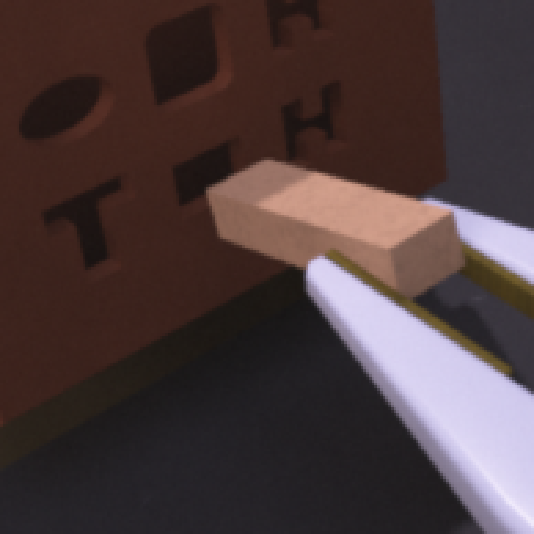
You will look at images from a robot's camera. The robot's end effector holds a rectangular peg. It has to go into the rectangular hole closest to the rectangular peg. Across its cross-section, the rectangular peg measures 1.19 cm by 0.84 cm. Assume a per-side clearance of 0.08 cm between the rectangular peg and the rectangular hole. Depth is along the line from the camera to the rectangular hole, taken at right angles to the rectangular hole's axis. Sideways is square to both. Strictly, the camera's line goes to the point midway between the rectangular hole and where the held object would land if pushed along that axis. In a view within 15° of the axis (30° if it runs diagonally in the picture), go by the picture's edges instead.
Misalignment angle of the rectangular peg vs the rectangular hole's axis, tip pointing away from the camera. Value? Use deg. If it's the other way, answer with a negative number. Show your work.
If it were straight, the rectangular peg would be seen about 43° from end-on
It's seen about 36° from end-on
Its rear end leans 43 - 36 = 7° toward the camera, so its tip points away from the camera
Answer: 7

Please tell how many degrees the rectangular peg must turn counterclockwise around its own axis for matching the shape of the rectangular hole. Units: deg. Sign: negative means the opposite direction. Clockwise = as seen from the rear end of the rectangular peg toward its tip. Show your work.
Across its tip, its midline runs from x=236, y=174 to x=250, y=221
Matched to the rectangular hole, that would run from x=236, y=174 to x=249, y=221
So it's rolled about 1° counterclockwise
Answer: -1

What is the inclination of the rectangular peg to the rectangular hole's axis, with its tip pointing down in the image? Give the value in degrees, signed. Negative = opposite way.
7

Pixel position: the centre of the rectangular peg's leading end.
x=243, y=198

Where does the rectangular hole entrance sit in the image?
x=211, y=177

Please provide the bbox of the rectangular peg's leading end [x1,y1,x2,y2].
[206, 159, 279, 237]

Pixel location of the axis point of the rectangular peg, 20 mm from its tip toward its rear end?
x=319, y=222

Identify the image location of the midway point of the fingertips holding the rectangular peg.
x=365, y=240

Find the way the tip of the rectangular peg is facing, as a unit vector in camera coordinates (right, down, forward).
[-0.61, -0.16, 0.78]

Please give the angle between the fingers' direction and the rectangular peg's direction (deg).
15 degrees

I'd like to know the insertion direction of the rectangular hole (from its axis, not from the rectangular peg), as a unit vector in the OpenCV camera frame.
[-0.64, -0.32, 0.70]

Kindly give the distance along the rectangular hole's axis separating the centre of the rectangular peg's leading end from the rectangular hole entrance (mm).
10.0 mm

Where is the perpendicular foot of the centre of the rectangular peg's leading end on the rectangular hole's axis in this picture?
x=247, y=198

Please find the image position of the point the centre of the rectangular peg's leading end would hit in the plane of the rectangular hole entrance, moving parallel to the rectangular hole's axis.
x=206, y=177

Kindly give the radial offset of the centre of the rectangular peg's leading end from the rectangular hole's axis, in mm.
0.9 mm
